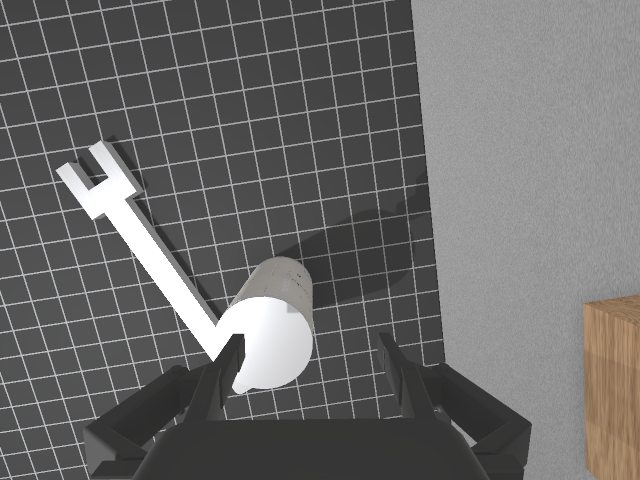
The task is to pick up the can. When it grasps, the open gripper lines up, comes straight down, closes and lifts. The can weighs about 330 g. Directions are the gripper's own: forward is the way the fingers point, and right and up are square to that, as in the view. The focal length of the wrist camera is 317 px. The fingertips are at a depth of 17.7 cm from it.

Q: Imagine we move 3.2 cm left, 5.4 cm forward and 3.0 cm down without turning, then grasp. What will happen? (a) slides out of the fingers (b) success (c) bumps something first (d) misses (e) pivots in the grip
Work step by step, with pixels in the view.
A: Open fingertips: (217, 347) and (318, 346)
Their height above the table: 10.1 cm
Way in: clear.
The fingers overlap it by 2.1 cm from their tips.
Width at the pads: 6.4 cm
Once gripped, the pads press on it about 10° from head-on.
Weight: about 330 g
Center of mass: (274, 309), 1.3 cm horizontally from the middle of where it's gripped
The pads can hold that.
Answer: b
